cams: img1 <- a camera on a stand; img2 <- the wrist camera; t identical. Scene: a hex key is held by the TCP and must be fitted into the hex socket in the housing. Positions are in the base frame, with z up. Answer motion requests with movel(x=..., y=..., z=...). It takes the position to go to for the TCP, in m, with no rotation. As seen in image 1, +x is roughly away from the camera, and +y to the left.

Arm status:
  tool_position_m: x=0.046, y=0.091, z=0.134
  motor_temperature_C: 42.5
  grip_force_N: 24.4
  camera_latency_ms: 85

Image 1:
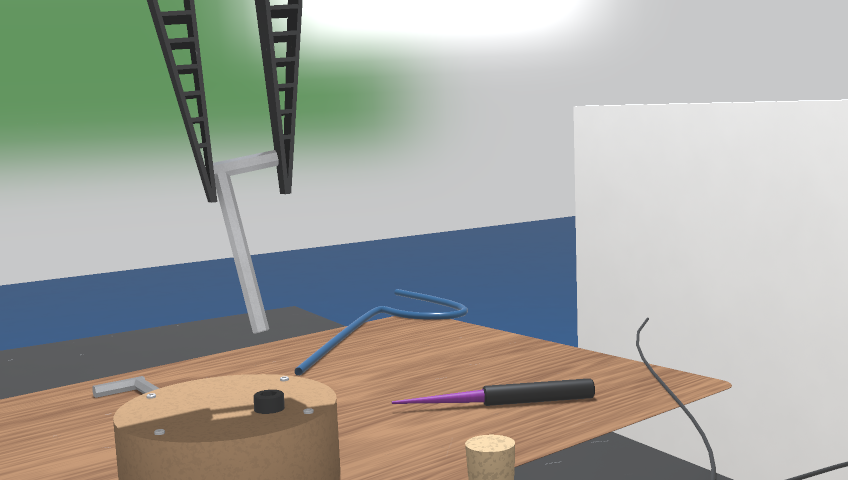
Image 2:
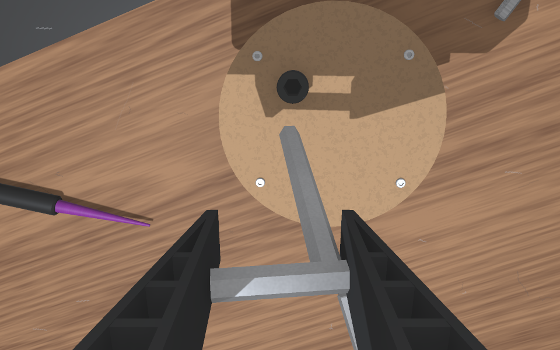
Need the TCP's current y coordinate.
0.091 m

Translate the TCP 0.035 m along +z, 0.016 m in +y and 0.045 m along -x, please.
movel(x=0.001, y=0.107, z=0.169)
